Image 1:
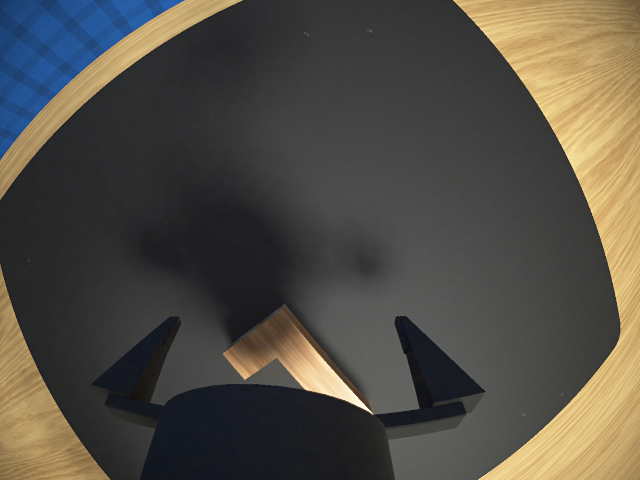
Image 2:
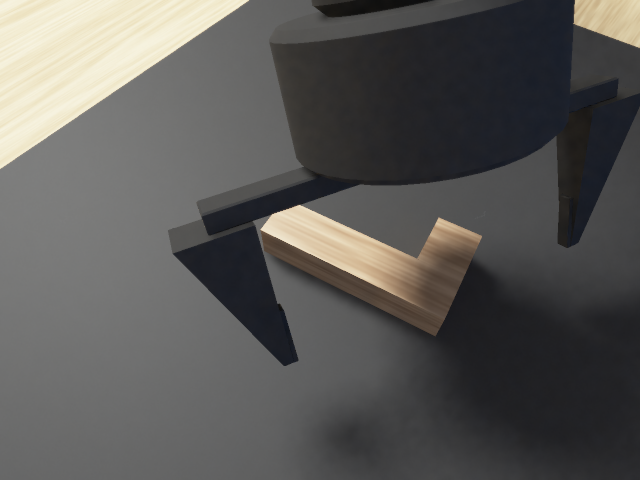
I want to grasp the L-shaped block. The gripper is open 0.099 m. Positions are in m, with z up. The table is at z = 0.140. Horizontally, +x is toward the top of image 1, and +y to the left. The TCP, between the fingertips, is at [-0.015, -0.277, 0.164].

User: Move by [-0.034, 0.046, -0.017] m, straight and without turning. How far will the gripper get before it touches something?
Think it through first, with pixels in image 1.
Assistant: Path of the gripper's tip: [283, 323] to [204, 372]
Height above the table: 0.024 m to 0.007 m
After 0.039 m, a finger hits the L-shaped block at [328, 367].
Answer: About 0.039 m

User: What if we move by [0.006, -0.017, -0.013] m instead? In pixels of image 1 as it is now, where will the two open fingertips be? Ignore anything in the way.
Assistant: [221, 303] and [420, 299]

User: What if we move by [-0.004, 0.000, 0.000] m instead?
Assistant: [180, 327] and [394, 327]
